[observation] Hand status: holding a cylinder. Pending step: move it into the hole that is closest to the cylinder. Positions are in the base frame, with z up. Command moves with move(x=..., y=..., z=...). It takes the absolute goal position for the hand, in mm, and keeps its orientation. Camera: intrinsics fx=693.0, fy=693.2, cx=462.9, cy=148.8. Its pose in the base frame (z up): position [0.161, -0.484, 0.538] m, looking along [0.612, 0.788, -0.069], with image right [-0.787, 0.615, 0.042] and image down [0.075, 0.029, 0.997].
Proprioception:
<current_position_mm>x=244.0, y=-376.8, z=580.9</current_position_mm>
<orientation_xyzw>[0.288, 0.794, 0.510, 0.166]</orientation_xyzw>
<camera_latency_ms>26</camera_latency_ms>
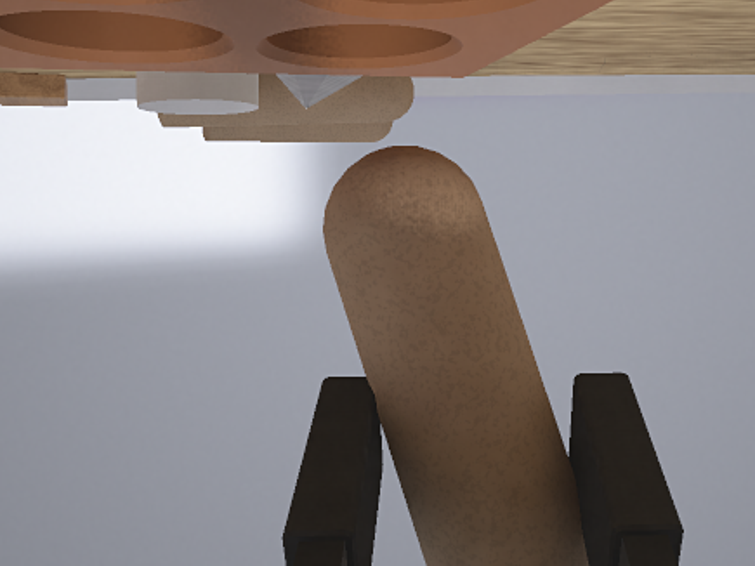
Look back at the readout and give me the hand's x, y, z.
x=244.0, y=-376.8, z=580.9
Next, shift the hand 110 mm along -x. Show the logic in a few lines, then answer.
Now at x=244.0, y=-376.8, z=580.9
Move by x=-110.0, y=0.0, z=0.0
x: 244.0 - 110.0 = 134.0
y: -376.8 + 0.0 = -376.8
z: 580.9 + 0.0 = 580.9
=> move(x=134.0, y=-376.8, z=580.9)
